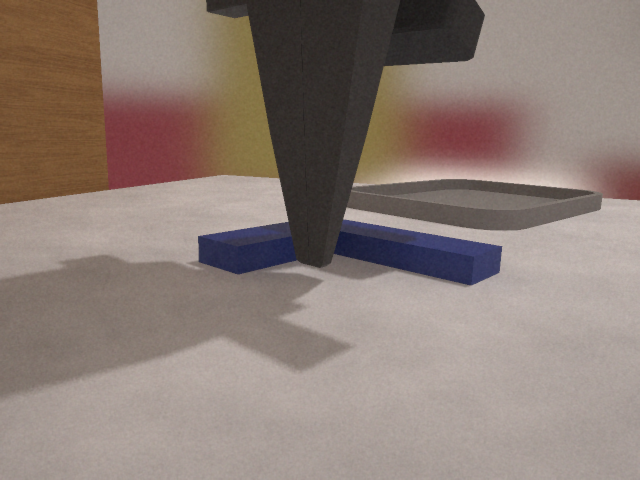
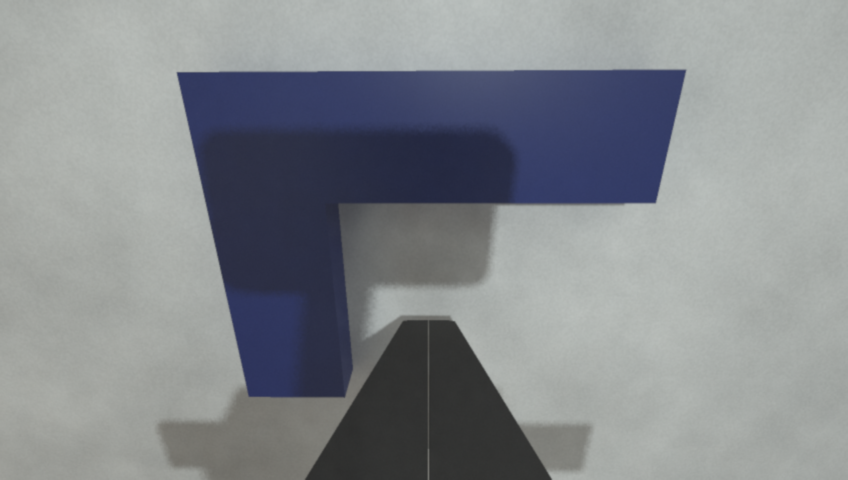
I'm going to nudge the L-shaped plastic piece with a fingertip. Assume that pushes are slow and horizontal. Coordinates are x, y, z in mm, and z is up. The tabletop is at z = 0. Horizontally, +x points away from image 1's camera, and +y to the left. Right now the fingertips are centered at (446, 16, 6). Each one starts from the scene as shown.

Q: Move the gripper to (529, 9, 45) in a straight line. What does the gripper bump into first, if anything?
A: Nothing

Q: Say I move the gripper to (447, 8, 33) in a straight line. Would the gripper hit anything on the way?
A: No.

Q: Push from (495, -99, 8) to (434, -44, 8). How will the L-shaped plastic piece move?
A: It slides, and turns clockwise by about 25° (seen from above).

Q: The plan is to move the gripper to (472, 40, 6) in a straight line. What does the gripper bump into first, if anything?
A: The L-shaped plastic piece

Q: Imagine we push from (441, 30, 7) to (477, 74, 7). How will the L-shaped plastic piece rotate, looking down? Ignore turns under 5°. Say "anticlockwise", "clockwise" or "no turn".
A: clockwise

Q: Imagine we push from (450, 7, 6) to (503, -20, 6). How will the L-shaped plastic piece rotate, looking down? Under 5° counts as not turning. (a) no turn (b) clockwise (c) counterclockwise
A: c

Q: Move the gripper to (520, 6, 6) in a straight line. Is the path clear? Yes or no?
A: No

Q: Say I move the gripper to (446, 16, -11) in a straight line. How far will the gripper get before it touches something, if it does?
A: About 7 mm

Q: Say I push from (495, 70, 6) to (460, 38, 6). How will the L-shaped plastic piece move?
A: It slides, and turns counterclockwise by about 25° (seen from above).

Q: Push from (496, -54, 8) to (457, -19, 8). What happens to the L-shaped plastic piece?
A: It slides, and turns clockwise by about 25° (seen from above).

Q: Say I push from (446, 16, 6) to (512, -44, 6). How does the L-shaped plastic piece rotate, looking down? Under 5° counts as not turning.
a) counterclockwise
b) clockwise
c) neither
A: a
